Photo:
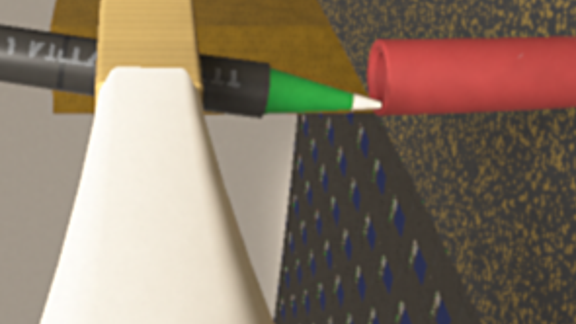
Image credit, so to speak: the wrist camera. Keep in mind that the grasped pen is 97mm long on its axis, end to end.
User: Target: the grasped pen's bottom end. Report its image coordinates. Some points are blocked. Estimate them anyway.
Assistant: (379, 105)
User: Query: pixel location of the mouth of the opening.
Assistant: (377, 77)
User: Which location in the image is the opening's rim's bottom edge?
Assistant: (377, 103)
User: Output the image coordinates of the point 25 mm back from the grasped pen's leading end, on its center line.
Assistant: (244, 88)
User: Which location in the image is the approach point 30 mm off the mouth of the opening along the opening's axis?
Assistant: (234, 79)
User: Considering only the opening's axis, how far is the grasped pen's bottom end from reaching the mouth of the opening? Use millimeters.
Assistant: 6.2 mm
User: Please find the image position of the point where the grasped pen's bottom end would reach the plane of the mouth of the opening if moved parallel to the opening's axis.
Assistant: (412, 104)
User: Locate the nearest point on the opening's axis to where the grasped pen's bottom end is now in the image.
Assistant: (348, 78)
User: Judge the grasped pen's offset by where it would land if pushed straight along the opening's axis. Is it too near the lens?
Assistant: Yes
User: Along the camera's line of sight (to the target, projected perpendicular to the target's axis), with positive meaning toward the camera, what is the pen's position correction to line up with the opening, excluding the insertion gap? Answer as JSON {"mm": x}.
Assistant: {"mm": -23.0}
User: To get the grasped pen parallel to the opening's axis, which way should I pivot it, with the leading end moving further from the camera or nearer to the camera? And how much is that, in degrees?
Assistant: 1.3° nearer
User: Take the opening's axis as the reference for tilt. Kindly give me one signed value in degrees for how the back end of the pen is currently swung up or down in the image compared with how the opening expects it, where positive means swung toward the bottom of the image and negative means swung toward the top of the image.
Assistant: -7.8°
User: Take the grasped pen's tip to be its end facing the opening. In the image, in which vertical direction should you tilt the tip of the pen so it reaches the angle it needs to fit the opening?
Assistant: Up
